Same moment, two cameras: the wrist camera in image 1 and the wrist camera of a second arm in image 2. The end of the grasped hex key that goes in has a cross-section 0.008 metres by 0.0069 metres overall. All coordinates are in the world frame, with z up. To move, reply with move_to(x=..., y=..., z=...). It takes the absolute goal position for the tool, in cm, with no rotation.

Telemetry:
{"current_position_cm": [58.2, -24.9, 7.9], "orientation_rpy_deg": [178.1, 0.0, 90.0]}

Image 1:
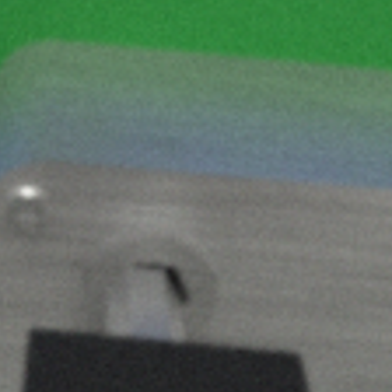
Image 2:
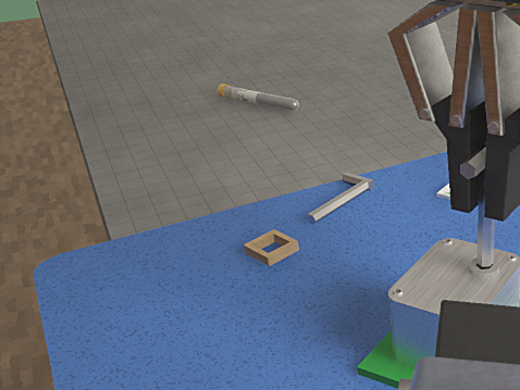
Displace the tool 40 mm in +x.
move_to(x=62.2, y=-24.9, z=7.9)

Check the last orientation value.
[178.1, 0.0, 90.0]
